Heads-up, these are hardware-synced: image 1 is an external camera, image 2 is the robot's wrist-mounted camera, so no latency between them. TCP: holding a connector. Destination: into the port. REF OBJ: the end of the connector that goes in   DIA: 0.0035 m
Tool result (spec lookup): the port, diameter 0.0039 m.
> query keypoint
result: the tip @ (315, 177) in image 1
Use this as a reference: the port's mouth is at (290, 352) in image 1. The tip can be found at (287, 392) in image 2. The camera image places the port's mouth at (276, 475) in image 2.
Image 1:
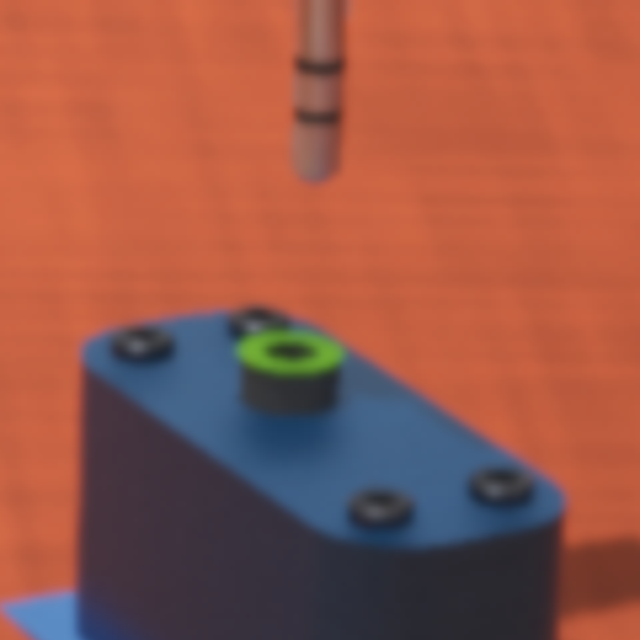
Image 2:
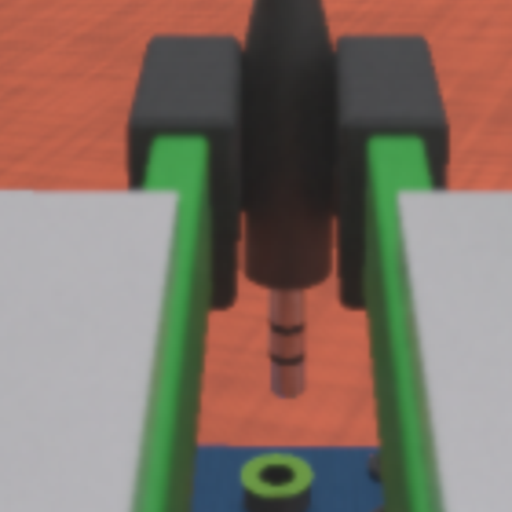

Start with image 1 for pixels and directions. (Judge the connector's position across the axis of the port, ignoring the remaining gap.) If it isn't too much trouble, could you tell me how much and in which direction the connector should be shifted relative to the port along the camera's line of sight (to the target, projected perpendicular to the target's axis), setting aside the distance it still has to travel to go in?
2.1 mm toward the camera
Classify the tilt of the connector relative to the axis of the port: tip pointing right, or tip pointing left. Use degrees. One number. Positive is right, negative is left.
0.0
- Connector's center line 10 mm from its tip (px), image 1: (321, 34)
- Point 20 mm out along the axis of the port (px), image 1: (301, 71)
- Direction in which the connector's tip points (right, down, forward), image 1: [-0.02, 0.86, 0.51]
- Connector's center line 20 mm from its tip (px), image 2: (287, 212)
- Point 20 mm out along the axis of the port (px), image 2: (276, 311)
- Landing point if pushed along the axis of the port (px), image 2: (287, 487)
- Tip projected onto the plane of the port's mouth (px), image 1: (308, 341)
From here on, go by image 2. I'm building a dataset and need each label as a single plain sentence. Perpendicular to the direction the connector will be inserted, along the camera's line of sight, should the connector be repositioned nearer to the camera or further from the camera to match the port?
It should be repositioned further from the camera.
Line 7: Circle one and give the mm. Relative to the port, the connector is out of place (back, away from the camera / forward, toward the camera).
Forward, toward the camera, 2.1 mm
